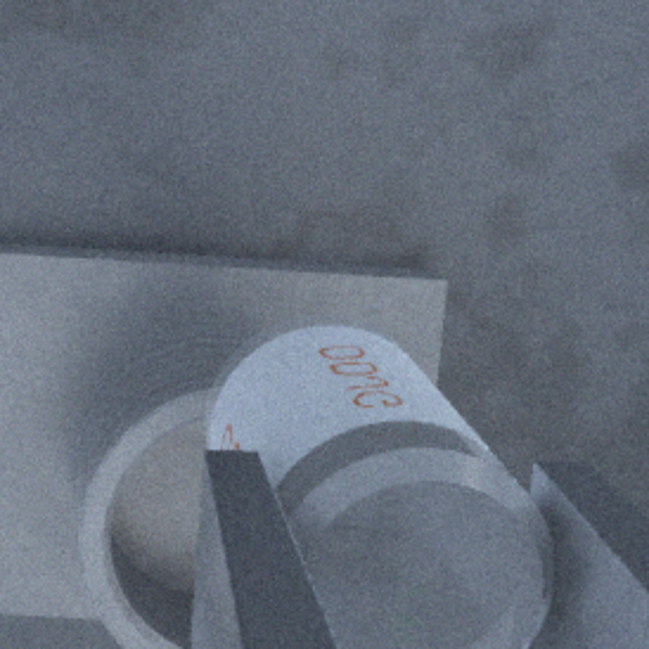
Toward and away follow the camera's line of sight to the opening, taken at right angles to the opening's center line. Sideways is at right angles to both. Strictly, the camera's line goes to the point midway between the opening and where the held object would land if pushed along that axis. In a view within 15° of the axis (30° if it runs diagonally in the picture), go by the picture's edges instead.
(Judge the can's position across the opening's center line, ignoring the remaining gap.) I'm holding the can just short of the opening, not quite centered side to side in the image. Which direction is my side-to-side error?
Rightward.

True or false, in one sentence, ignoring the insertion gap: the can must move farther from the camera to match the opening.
True, it must move farther from the camera.

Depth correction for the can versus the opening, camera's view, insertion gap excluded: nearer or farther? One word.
farther

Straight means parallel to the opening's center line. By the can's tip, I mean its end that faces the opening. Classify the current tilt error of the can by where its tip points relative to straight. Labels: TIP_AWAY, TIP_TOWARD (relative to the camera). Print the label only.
TIP_TOWARD

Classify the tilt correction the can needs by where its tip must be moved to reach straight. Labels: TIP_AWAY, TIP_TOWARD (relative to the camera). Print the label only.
TIP_AWAY

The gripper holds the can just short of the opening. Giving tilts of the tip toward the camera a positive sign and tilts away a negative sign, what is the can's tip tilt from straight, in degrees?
+5°
